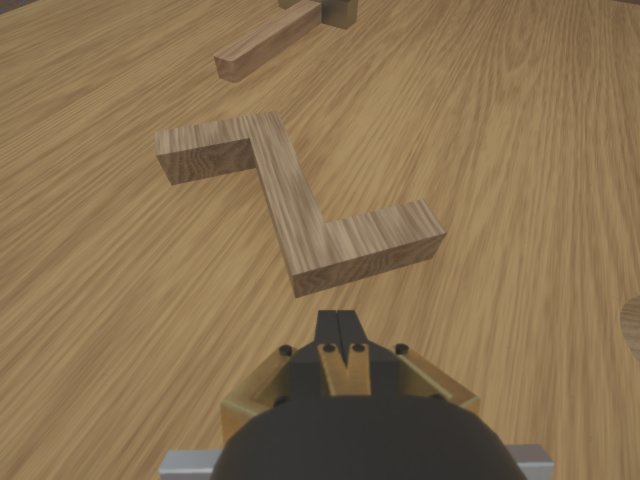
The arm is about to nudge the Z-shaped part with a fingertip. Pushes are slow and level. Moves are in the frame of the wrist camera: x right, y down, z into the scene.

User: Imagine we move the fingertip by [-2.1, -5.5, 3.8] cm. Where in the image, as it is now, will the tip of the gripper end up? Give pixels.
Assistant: [297, 215]

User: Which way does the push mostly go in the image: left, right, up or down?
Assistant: up

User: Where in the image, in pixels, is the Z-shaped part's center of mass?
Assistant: [285, 191]

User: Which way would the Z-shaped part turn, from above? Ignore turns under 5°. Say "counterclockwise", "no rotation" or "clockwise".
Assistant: no rotation
